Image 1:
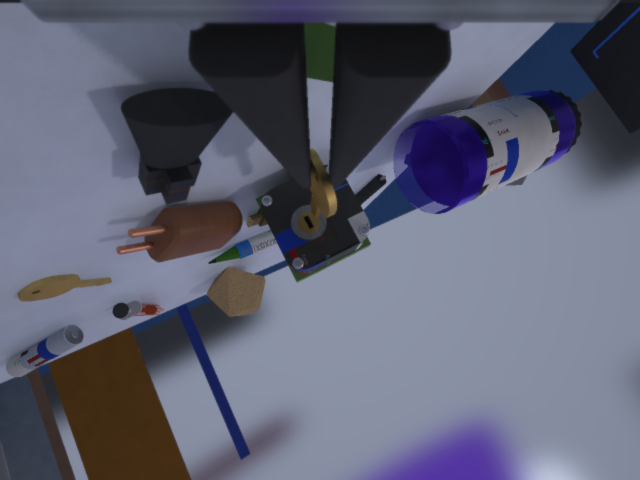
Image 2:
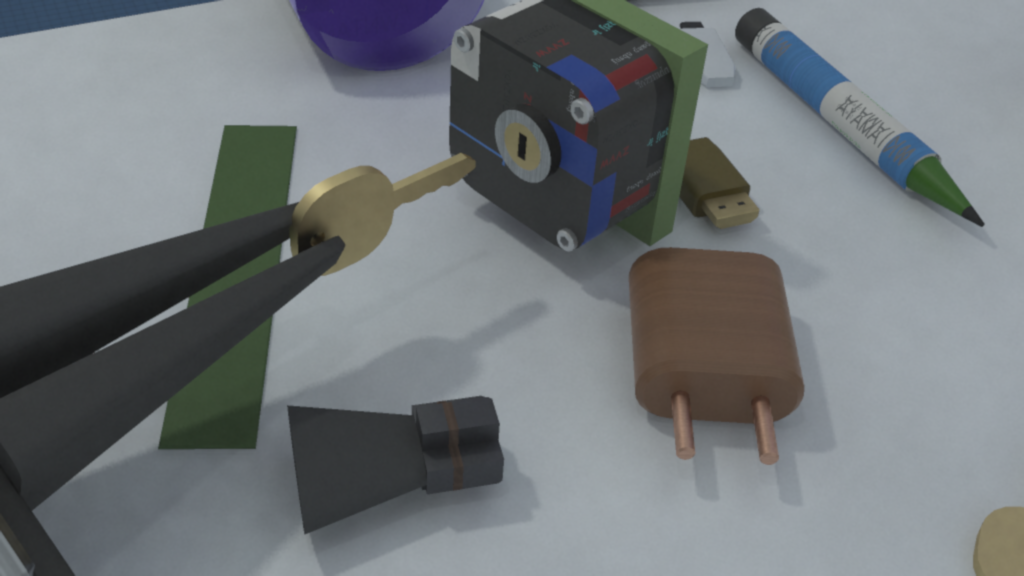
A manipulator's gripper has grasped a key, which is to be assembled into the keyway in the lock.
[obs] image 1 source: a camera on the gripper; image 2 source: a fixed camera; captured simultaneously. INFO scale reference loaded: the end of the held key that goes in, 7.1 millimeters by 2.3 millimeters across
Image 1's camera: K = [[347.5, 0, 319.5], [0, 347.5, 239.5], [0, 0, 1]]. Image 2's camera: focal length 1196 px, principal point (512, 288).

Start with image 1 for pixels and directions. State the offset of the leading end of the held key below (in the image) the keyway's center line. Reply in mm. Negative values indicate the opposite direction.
-1.9
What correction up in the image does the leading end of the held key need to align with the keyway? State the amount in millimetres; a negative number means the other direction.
-1.9
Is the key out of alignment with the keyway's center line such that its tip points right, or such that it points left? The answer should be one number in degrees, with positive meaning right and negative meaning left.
-4
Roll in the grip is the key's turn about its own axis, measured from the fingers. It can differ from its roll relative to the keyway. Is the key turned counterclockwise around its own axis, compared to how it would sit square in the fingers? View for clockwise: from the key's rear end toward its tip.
yes
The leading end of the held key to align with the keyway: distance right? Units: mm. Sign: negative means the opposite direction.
-3.2
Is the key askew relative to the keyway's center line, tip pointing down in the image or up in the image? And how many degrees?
down, 2 degrees
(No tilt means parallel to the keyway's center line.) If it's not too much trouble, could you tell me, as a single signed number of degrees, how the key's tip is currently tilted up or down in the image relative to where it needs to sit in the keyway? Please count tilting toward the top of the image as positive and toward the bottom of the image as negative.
-2°
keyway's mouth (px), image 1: (308, 222)
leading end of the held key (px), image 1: (314, 212)
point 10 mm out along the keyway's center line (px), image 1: (308, 217)
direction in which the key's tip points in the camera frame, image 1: [-0.07, 0.22, 0.97]
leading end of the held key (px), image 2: (472, 162)
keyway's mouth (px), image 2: (522, 146)
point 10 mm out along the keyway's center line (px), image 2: (494, 161)
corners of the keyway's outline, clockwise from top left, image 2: (519, 131), (527, 136), (525, 161), (517, 156)
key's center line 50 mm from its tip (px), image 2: (303, 239)
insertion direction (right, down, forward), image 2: [0.71, -0.45, 0.54]
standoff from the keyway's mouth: 14.0 mm
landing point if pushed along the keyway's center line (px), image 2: (512, 140)
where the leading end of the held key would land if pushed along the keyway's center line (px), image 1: (314, 218)
